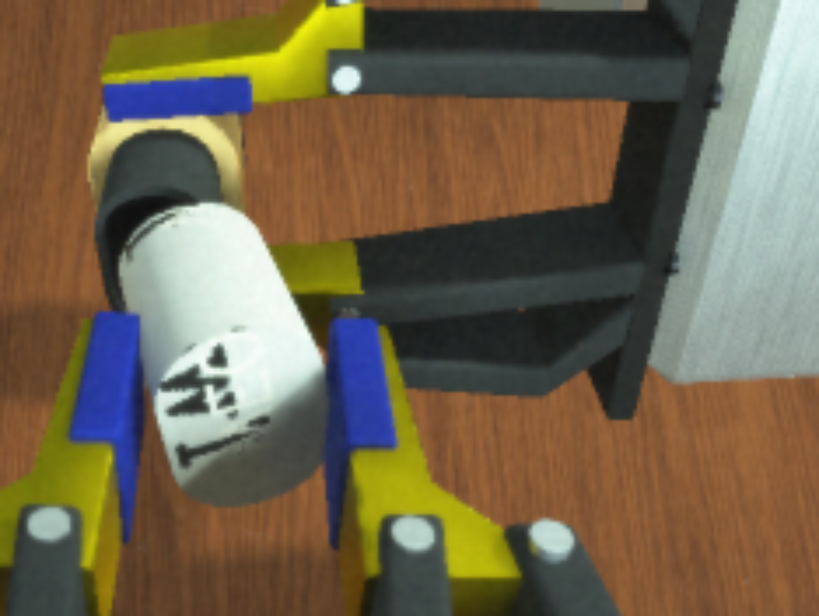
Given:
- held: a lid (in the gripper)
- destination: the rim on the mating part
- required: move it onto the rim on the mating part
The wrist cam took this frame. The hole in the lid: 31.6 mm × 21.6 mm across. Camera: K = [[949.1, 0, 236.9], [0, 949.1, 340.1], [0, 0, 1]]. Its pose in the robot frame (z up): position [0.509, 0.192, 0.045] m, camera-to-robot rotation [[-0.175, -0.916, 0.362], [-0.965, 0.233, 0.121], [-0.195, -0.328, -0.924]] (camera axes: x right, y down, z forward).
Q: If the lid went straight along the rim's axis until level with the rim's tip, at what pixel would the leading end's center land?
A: [200, 265]

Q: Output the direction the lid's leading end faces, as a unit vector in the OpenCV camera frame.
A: [-0.24, -0.61, 0.76]

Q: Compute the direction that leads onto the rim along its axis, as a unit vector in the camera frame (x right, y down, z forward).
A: [0.01, -0.62, 0.78]

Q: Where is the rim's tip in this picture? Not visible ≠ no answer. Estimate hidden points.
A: [159, 264]

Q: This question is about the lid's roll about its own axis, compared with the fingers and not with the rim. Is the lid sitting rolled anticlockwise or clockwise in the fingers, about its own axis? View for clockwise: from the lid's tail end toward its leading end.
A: anticlockwise

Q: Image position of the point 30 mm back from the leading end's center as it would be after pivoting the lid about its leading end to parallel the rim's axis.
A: [188, 415]

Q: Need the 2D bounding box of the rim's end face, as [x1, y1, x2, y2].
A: [94, 186, 221, 334]

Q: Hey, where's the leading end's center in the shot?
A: [198, 291]

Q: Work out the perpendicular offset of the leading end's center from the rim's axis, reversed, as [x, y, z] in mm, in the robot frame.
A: [1.4, 6.7, 1.4]

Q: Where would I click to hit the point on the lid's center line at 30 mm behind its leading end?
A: [242, 410]

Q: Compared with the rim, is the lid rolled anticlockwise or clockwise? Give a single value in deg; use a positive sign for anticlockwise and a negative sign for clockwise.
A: 5

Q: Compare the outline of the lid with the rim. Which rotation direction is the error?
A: Counterclockwise

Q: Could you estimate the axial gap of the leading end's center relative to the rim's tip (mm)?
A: 7.8 mm

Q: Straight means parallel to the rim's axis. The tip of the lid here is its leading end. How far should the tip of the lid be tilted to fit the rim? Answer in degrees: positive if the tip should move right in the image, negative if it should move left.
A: +15°

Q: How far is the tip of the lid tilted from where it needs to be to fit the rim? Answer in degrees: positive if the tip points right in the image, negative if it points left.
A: -15°
